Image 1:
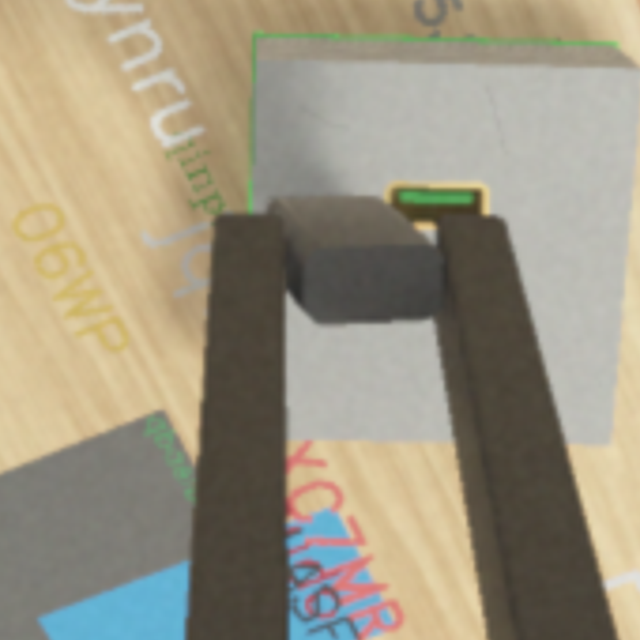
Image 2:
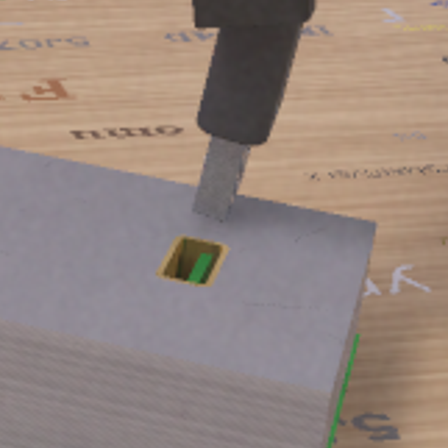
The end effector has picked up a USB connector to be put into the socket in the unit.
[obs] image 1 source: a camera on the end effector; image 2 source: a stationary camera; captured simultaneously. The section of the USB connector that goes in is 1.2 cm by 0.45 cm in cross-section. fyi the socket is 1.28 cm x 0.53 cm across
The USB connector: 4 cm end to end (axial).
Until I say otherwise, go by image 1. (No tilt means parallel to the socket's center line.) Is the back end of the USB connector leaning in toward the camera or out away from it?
toward
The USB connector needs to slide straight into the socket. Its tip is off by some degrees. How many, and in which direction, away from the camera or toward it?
4 degrees, away from the camera.
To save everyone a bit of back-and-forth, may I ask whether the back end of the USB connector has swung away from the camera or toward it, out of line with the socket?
Toward
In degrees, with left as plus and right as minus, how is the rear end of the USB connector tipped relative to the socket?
-10°
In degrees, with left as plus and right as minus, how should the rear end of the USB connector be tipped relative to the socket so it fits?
+10°
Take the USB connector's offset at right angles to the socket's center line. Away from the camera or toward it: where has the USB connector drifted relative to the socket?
Toward it
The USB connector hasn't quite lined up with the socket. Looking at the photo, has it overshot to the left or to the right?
It has overshot to the left.
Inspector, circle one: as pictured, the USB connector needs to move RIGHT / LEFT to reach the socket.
Right
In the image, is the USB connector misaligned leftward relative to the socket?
Yes
